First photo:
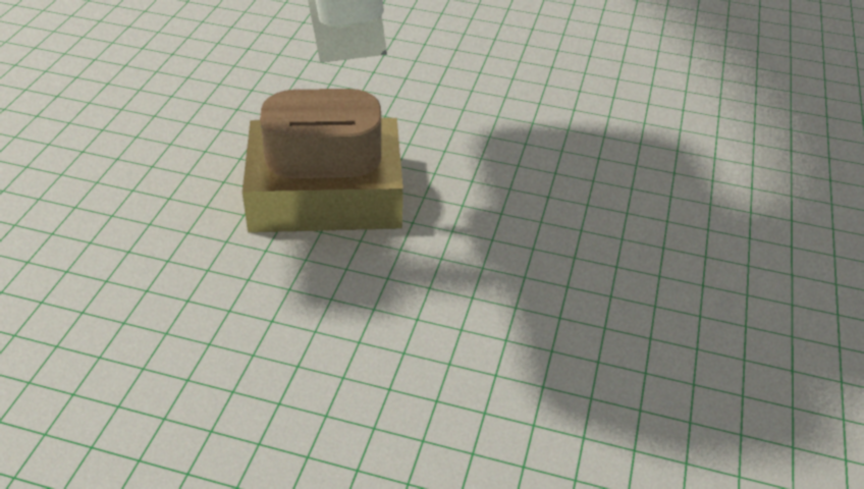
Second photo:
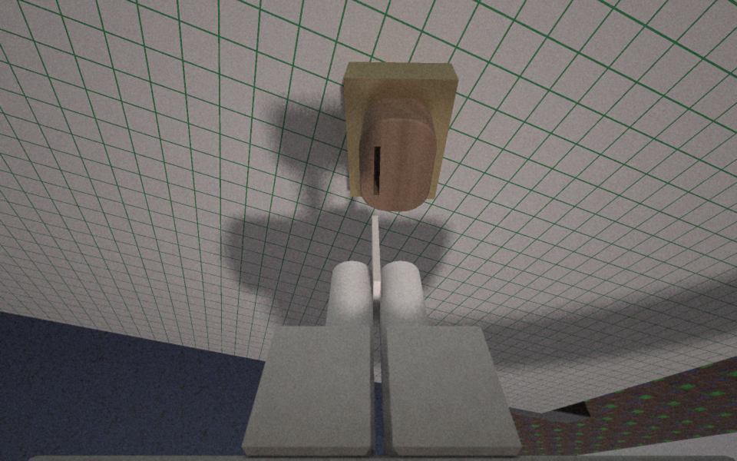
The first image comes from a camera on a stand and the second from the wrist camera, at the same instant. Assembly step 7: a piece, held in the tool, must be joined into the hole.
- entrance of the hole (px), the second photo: [376, 172]
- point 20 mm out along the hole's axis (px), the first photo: [319, 78]
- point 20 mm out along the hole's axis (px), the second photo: [374, 202]
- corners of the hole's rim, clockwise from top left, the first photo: [289, 121], [355, 120], [355, 125], [289, 126]
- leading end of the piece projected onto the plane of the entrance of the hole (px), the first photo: [355, 122]
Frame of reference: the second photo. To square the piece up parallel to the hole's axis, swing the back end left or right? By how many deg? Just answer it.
3° left
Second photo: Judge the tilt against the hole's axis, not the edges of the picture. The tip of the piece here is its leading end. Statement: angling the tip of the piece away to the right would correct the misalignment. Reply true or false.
true
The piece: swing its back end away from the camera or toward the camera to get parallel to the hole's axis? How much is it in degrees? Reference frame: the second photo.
7° away
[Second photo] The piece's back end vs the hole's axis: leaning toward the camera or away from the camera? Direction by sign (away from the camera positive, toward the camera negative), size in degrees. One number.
-7
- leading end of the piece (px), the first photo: [353, 57]
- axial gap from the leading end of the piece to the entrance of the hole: 27.9 mm
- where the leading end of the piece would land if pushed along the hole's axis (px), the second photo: [377, 195]
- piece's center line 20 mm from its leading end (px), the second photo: [375, 279]
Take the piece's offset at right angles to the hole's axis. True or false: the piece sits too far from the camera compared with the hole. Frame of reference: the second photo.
True
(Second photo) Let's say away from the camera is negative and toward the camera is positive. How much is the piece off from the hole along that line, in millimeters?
-12.3 mm
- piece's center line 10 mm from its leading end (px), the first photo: [349, 32]
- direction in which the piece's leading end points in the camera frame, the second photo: [0.00, -0.62, 0.79]
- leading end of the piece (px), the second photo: [374, 240]
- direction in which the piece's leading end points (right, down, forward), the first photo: [0.10, 0.76, 0.65]
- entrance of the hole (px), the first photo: [322, 123]
